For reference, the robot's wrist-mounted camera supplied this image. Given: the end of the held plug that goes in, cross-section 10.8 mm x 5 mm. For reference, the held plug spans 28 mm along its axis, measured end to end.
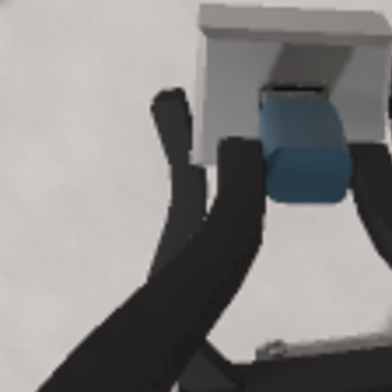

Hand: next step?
It's lined up and straight, so slide it straight in.
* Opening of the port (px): (292, 100)
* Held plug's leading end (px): (292, 104)
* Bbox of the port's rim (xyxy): [258, 84, 325, 116]
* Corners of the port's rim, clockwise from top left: (261, 84), (325, 87), (322, 116), (258, 114)
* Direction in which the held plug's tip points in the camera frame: [0.03, -0.24, 0.97]
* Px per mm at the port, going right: 5.8
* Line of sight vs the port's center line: 22.0°
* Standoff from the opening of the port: 1 mm
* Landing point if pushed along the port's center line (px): (292, 100)
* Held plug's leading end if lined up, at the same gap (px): (292, 104)
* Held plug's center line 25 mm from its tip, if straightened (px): (306, 166)
